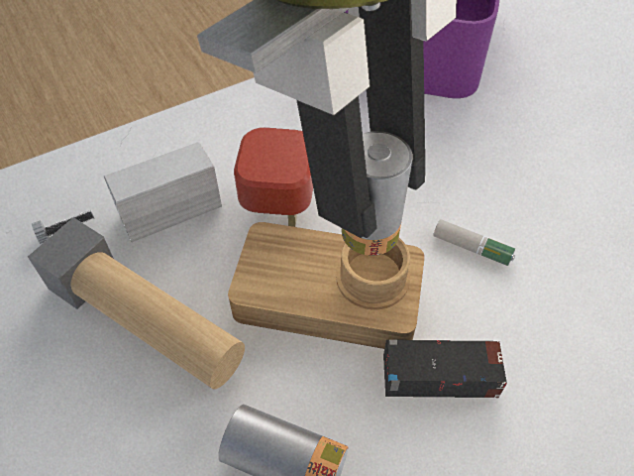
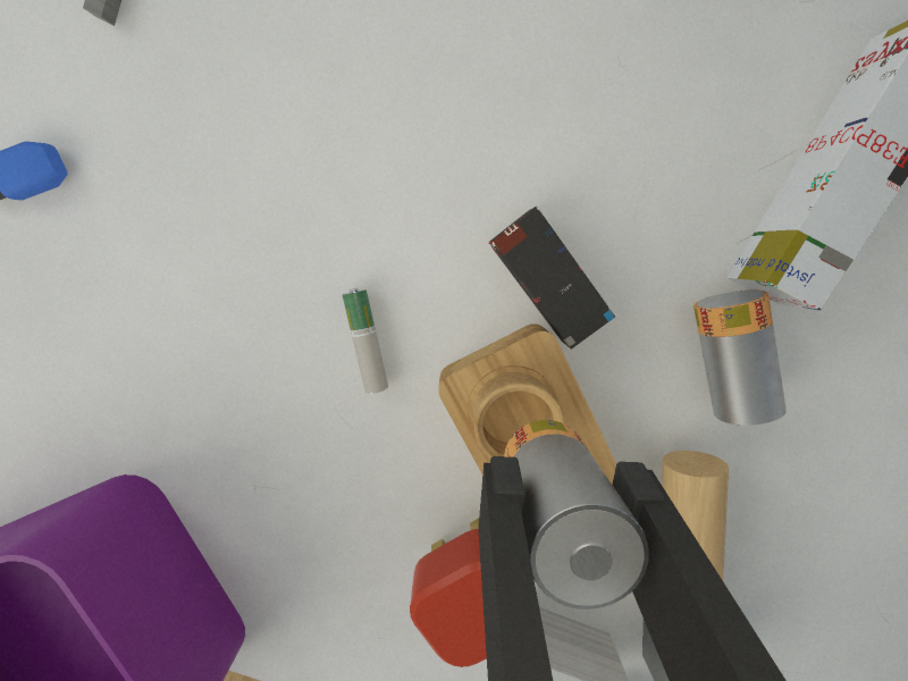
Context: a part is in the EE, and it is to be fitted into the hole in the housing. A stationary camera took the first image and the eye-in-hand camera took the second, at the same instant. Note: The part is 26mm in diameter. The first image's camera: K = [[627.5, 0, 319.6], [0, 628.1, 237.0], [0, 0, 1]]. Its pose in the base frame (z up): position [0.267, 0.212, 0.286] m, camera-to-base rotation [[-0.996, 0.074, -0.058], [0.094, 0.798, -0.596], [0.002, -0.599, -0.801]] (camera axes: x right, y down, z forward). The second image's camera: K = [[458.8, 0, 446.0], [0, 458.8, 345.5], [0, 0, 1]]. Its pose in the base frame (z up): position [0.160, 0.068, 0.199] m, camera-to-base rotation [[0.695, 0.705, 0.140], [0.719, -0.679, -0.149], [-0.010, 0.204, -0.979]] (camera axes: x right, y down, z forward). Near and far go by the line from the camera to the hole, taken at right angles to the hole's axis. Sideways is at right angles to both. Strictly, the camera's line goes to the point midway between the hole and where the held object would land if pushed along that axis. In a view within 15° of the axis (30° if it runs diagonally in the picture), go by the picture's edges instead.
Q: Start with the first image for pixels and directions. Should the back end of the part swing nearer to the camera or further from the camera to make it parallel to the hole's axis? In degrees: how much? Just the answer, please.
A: 0°
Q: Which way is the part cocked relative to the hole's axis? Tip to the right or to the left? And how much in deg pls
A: 0°
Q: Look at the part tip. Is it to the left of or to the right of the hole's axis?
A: Left
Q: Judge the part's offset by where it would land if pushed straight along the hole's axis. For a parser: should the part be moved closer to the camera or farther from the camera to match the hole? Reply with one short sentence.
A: It should be moved farther from the camera.
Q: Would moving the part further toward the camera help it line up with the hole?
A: No
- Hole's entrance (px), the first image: (375, 255)
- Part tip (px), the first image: (370, 232)
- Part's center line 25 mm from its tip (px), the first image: (374, 196)
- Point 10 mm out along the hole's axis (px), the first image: (377, 243)
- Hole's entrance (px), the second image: (519, 427)
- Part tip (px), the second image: (544, 457)
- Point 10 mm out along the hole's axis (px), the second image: (523, 437)
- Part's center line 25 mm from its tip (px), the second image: (562, 498)
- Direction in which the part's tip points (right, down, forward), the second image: [0.01, -0.20, 0.98]
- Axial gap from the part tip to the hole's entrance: 22.1 mm
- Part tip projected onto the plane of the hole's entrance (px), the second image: (532, 430)
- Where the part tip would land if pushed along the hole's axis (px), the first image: (367, 260)
